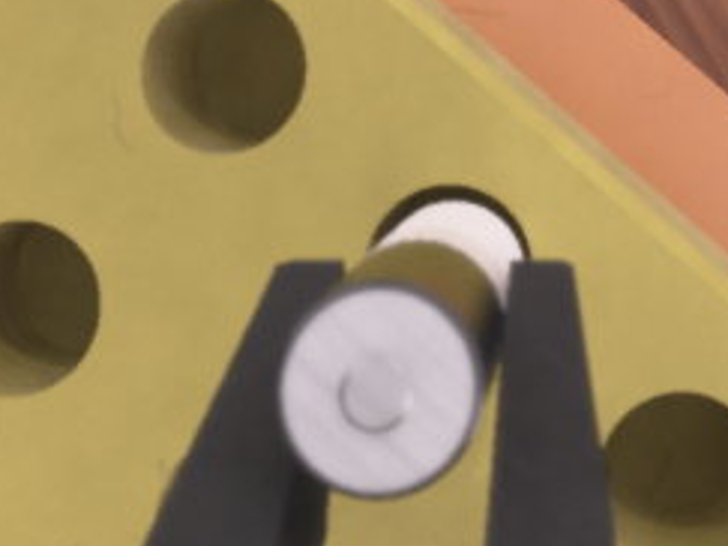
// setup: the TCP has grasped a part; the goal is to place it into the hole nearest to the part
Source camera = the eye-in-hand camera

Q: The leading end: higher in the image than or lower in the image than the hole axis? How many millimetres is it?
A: Lower, 0.3 mm
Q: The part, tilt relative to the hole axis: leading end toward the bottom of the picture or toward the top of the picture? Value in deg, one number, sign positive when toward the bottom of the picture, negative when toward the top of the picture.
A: 0
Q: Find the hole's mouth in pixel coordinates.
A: (448, 271)
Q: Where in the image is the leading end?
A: (453, 275)
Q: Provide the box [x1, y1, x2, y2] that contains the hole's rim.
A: [364, 184, 533, 360]
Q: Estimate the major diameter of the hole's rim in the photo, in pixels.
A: 177 px
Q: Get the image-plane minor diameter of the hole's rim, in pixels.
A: 168 px
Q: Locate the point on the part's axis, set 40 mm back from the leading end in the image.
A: (388, 375)
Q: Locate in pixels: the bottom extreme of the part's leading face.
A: (452, 348)
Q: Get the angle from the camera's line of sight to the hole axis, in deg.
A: 8 degrees
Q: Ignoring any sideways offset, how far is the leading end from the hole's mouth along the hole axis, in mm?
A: Unclear from nearly end-on: roughly 0 to 13 mm. A side view would help.
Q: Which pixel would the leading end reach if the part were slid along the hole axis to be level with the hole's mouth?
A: (453, 275)
